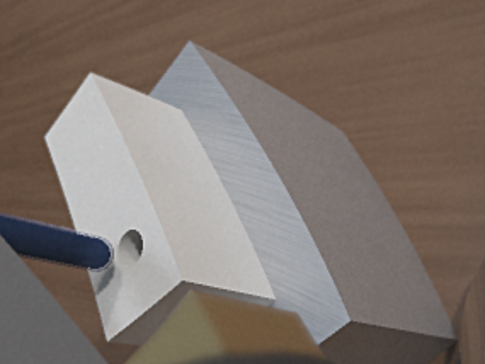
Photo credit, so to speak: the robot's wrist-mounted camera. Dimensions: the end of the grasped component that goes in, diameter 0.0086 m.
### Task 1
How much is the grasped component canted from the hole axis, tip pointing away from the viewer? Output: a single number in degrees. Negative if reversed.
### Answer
0
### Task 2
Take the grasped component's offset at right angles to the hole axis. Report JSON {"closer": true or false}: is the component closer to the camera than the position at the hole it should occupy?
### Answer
{"closer": false}
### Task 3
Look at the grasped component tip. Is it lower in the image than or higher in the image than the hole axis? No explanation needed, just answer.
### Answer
Lower
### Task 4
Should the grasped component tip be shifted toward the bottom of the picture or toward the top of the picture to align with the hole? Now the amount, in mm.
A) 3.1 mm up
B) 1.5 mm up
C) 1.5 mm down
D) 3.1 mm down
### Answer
A
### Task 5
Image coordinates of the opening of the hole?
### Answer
(130, 248)
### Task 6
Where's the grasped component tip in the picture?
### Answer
(109, 256)
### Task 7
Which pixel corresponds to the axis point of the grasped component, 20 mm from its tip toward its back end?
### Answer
(45, 242)
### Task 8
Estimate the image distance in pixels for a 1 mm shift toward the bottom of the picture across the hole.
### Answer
4.2
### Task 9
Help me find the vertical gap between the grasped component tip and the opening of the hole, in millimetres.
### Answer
3.5
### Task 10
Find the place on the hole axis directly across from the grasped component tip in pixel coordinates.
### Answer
(120, 245)
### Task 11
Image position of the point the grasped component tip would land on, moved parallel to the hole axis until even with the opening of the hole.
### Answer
(119, 258)
